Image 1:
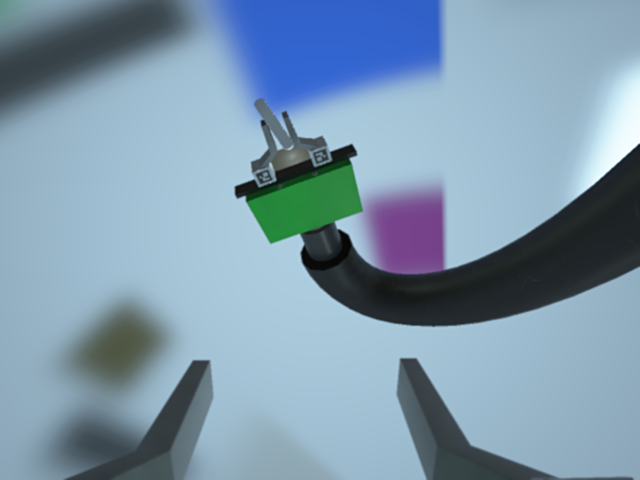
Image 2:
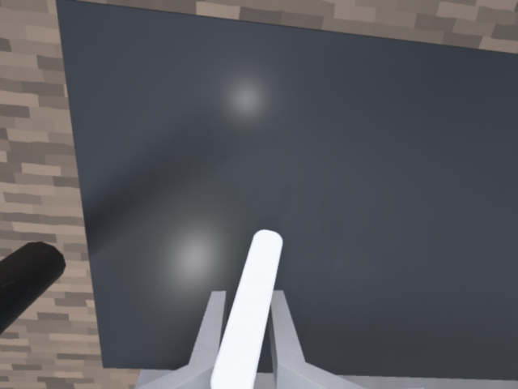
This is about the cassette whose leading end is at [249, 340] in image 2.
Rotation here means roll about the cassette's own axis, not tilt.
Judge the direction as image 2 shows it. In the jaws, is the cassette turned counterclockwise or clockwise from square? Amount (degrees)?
Clockwise, 15 degrees

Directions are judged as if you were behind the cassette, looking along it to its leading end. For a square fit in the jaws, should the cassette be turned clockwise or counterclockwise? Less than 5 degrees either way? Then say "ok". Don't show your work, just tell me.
Counterclockwise

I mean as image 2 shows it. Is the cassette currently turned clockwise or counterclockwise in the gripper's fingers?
Clockwise
